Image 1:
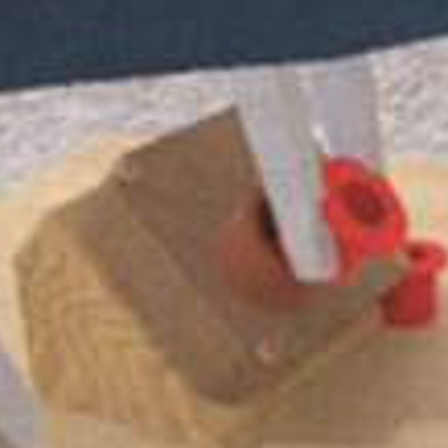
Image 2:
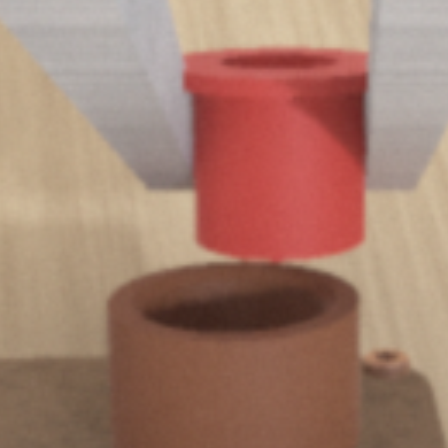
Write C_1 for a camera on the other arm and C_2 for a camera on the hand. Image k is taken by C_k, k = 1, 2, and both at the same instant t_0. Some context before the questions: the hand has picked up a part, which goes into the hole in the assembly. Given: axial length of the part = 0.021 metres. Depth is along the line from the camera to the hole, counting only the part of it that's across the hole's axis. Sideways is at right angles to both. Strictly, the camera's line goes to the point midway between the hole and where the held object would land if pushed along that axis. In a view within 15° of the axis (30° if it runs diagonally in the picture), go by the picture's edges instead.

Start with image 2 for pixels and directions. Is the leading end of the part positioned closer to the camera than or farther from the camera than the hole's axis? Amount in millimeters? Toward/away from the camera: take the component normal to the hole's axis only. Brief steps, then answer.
Image 2: leading end at [280, 236], hole at [234, 297]
Image 1: leading end at [313, 250], hole at [295, 230]
Let g be the gap along the axis, d the offset away from image 2's camera, and s the offset to the right in image 2
s ≈ 5.5 mm
In image 2 it looks 7.0 mm out along the axis: 0.95 g + 0.32 d - 0.01 s = 7.0
In image 1 it looks 6.6 mm across the axis (down is positive): 0.99 d - 0.11 s = 6.6
Solving: g = 5.0 mm, d = 7.3 mm
Answer: farther, 7.3 mm
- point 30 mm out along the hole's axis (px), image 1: [364, 162]
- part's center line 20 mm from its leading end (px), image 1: [361, 205]
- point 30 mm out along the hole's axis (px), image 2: [229, 32]
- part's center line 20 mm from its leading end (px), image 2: [279, 68]
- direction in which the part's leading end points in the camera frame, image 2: [0.00, 0.98, 0.20]
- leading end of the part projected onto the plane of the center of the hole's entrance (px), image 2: [281, 277]
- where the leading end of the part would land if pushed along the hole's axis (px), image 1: [302, 260]
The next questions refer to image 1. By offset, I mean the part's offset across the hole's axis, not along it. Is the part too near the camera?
Yes
